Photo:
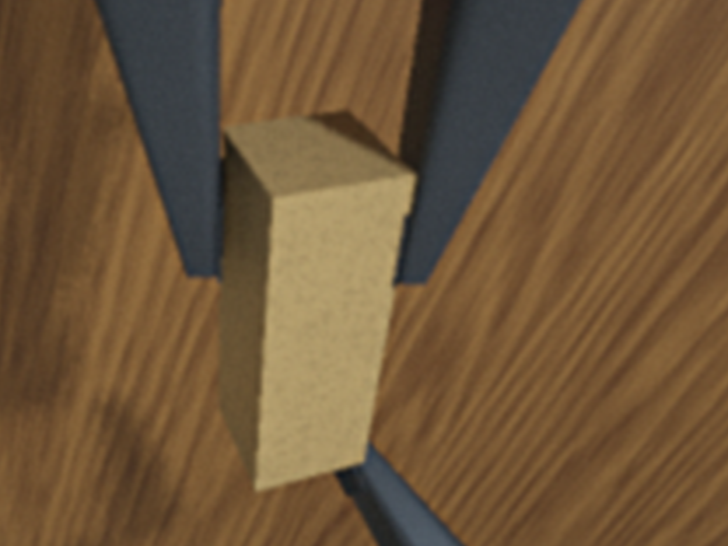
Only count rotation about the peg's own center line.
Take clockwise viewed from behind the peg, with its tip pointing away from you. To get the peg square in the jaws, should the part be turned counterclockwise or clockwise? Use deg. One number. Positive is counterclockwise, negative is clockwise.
-20

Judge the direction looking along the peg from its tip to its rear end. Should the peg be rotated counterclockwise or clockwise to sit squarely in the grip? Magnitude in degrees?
20° counterclockwise

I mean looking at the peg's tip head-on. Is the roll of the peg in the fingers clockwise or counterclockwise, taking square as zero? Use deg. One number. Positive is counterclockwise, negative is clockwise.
-20
